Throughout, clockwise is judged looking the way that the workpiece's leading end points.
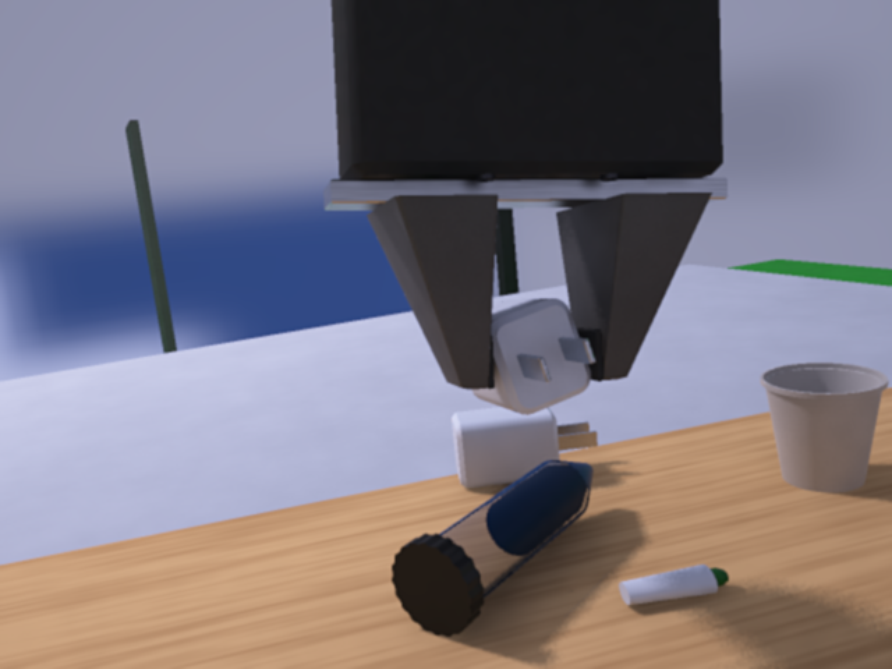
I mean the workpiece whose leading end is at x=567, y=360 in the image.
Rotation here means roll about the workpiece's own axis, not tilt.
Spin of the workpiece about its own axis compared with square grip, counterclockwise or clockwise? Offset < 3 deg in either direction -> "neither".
Clockwise
